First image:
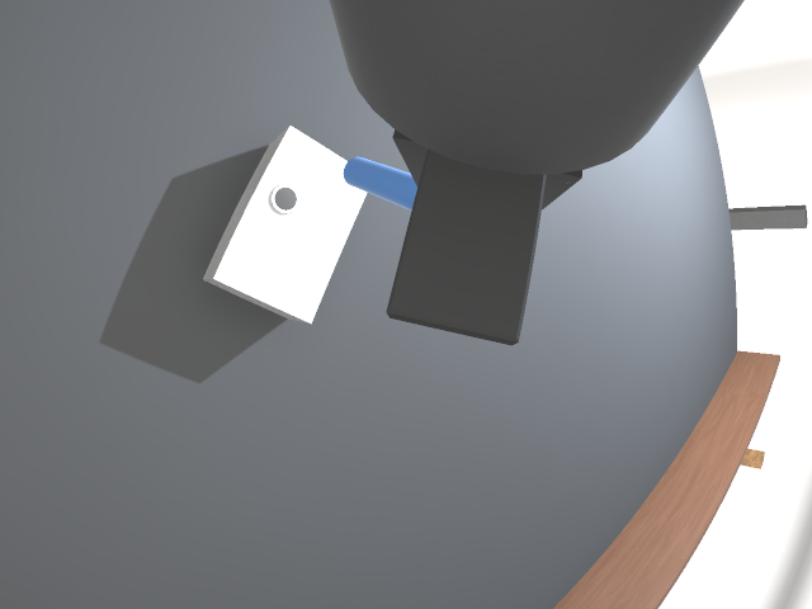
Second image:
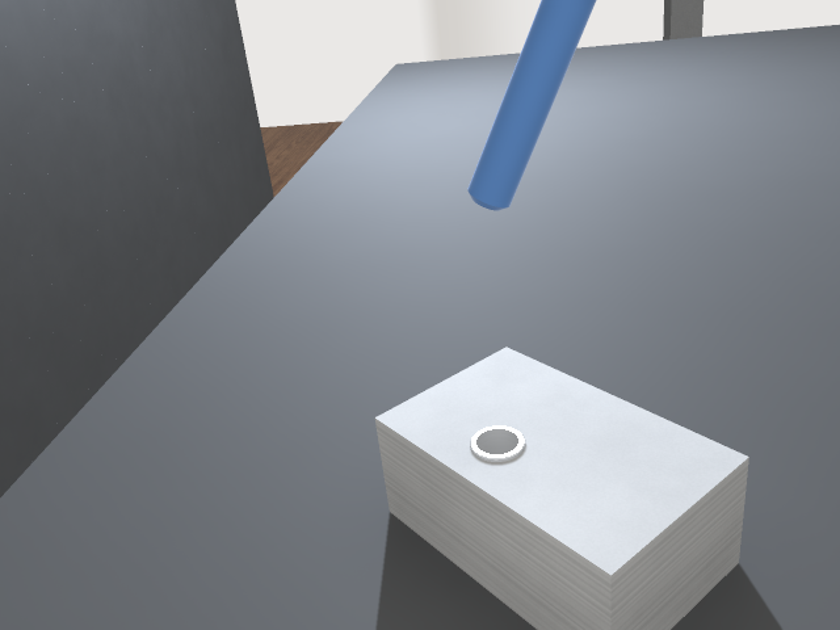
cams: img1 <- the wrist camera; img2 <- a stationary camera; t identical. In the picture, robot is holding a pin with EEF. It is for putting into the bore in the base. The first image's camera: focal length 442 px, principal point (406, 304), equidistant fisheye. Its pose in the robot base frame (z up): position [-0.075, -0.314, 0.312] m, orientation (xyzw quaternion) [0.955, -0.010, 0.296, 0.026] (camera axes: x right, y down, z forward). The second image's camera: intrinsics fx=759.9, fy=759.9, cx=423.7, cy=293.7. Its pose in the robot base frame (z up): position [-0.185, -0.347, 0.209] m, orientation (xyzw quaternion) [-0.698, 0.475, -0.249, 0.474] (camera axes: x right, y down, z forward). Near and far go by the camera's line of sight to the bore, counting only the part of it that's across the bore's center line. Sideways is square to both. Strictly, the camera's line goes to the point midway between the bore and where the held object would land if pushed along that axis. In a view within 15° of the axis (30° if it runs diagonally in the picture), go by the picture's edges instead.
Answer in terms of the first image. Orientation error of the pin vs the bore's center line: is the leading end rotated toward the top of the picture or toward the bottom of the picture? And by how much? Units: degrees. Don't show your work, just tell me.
25 degrees up
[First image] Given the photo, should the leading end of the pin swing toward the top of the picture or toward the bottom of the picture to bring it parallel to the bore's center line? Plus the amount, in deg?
25 degrees down
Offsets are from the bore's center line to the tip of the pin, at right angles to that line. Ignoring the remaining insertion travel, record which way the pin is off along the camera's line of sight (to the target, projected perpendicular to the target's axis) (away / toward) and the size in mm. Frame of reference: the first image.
Away, 2 mm
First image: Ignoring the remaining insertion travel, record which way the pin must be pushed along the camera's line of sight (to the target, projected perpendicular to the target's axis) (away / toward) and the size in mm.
Toward, 2 mm
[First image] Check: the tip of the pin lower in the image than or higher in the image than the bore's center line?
Lower
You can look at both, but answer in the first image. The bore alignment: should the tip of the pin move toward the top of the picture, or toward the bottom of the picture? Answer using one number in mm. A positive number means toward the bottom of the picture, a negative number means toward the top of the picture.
-2
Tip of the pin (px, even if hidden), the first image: (353, 170)
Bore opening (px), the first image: (285, 198)
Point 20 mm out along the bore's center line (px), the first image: (296, 193)
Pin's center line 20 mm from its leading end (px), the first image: (379, 180)
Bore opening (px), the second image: (497, 441)
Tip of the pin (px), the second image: (486, 203)
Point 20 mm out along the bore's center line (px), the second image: (493, 393)
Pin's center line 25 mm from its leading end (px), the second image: (517, 125)
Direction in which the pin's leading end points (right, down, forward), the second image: [-0.33, 0.84, 0.43]
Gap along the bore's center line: 86 mm
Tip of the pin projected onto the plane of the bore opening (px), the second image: (503, 436)
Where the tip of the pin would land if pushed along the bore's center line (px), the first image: (290, 200)
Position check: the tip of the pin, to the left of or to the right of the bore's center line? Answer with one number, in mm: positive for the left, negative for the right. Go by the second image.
-2
